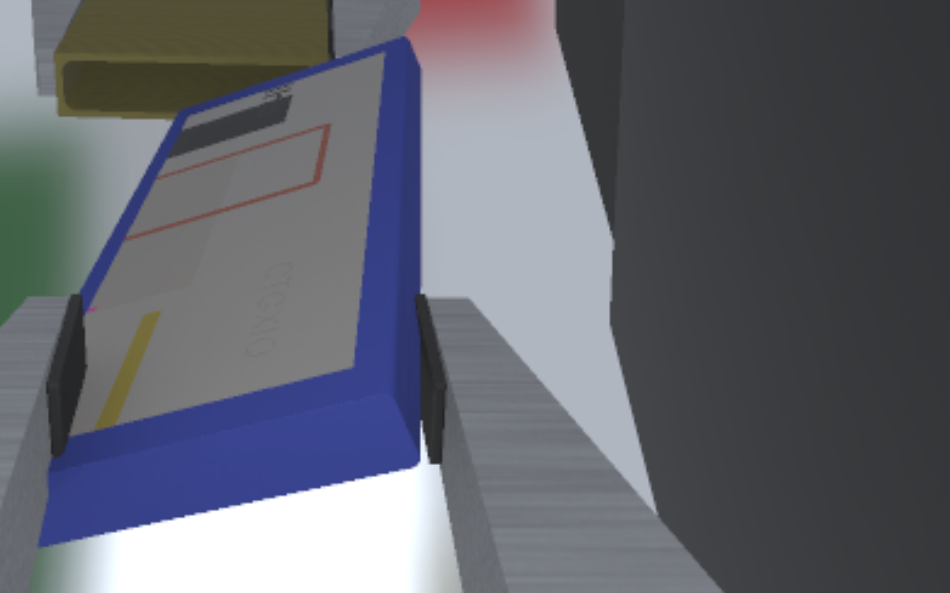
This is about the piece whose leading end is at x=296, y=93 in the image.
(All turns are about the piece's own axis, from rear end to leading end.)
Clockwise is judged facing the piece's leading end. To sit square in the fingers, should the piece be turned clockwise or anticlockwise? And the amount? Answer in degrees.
Anticlockwise, 23 degrees
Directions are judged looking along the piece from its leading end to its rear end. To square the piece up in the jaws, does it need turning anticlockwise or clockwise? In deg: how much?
Anticlockwise, 23 degrees
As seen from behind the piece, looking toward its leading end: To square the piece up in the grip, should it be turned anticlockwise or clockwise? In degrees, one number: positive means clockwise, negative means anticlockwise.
23
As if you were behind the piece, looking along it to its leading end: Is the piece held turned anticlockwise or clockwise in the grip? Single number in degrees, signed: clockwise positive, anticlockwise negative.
-23
